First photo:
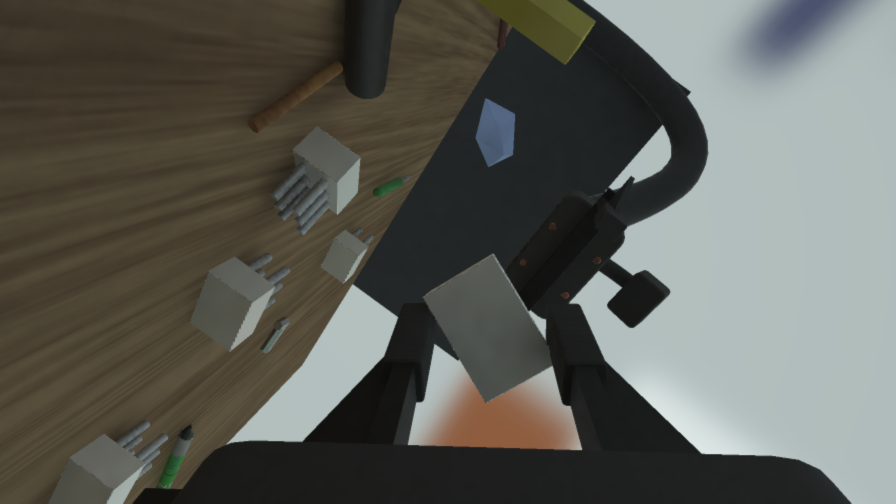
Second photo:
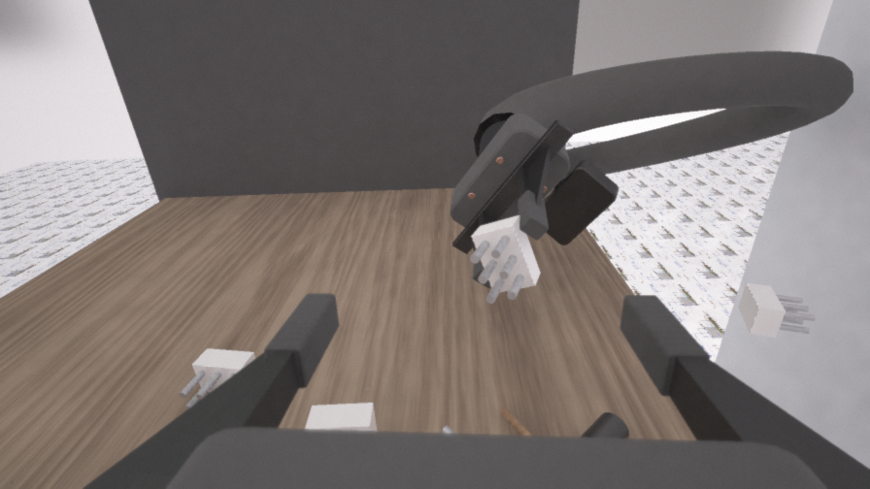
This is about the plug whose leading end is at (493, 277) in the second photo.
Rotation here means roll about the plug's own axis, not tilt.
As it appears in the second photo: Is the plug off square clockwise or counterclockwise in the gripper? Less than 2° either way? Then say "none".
clockwise
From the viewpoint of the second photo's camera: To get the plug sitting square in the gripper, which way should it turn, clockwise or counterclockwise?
counterclockwise
